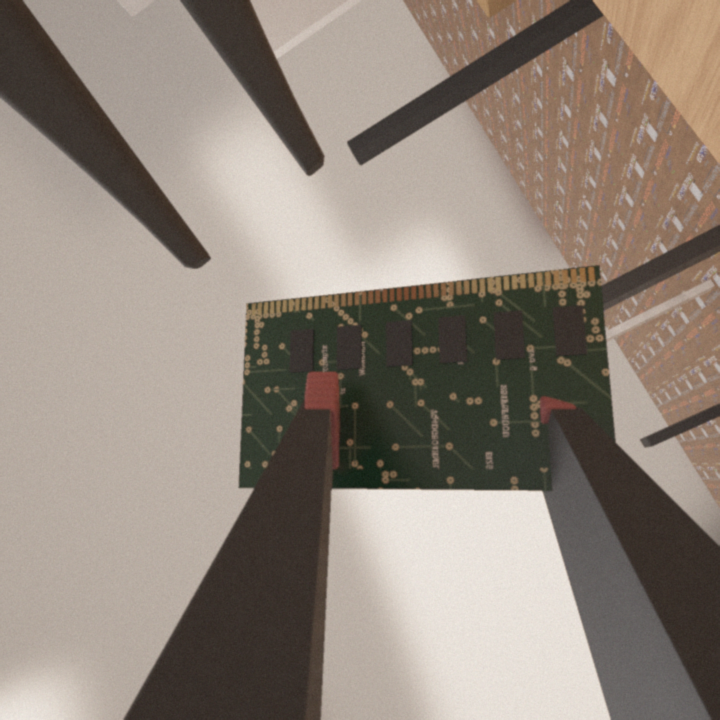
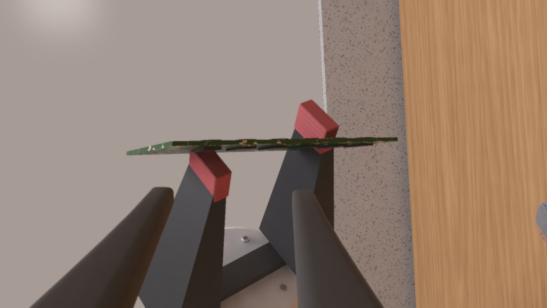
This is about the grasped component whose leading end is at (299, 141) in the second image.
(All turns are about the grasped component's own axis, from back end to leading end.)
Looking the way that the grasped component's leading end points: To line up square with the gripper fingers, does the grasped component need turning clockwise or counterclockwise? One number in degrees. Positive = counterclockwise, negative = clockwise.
-18

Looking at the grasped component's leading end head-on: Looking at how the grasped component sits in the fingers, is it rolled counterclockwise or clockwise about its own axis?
Clockwise

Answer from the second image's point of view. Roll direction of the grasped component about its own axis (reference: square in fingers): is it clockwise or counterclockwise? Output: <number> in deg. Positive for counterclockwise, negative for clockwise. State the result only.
-18

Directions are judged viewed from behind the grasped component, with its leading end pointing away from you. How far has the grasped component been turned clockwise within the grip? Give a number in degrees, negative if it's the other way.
-18
